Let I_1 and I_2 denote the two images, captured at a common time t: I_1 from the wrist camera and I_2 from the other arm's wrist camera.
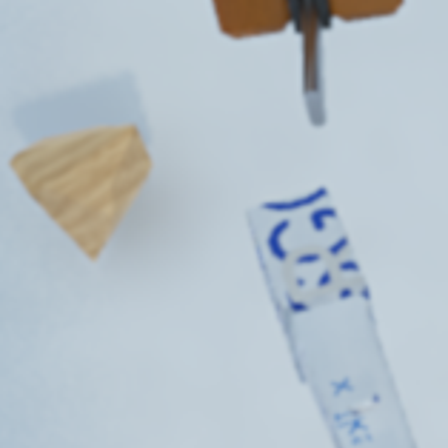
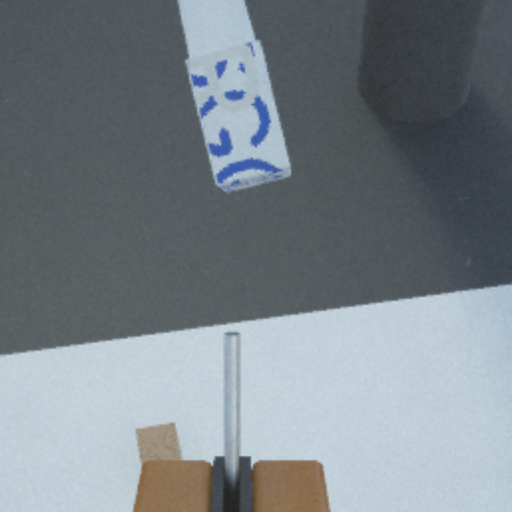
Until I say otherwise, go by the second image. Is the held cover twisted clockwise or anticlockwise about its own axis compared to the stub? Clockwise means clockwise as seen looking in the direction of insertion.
Clockwise
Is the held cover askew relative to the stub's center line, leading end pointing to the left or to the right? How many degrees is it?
14 degrees right
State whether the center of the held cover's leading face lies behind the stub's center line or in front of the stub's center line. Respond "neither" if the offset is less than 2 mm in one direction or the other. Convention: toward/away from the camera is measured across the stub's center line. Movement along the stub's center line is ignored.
neither
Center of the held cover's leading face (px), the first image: (295, 237)
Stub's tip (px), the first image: (314, 109)
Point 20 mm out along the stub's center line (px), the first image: (318, 211)
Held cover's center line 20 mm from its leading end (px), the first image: (337, 346)
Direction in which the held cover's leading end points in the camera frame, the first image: [-0.33, -0.74, 0.58]
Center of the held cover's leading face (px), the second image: (255, 181)
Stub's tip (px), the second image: (232, 333)
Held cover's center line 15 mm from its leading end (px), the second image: (230, 81)
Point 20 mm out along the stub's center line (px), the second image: (232, 198)
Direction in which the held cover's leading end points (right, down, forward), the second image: [0.24, 0.96, 0.11]
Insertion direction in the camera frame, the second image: [0.00, 0.99, 0.12]
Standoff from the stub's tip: 23 mm
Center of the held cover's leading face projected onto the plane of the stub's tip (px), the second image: (255, 332)
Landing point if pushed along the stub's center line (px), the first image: (292, 120)
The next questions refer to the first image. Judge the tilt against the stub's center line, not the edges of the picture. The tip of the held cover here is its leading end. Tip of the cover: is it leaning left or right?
Left.
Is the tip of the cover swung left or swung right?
It's swung left.
